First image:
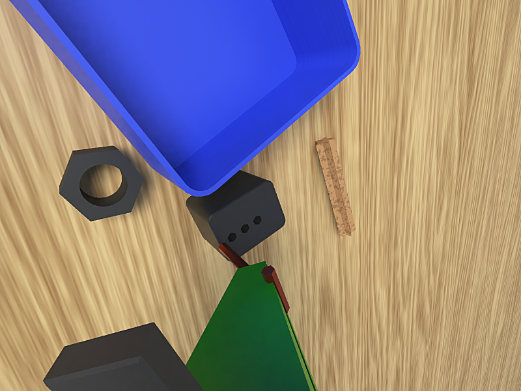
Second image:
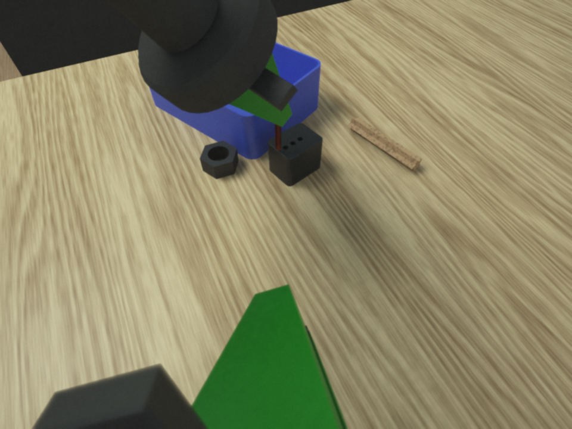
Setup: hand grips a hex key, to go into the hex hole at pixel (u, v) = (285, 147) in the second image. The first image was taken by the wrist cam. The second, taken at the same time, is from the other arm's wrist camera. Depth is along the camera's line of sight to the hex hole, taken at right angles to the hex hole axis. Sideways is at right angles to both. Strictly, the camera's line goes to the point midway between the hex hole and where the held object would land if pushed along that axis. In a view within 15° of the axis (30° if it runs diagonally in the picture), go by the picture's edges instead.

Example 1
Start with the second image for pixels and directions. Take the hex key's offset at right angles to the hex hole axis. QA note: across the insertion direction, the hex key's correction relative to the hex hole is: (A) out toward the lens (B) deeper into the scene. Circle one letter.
B
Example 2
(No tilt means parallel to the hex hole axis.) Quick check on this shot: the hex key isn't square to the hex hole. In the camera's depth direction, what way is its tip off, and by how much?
Away from the camera, 3°
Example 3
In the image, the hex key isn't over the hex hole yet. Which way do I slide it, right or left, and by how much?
Right, 6.4 mm
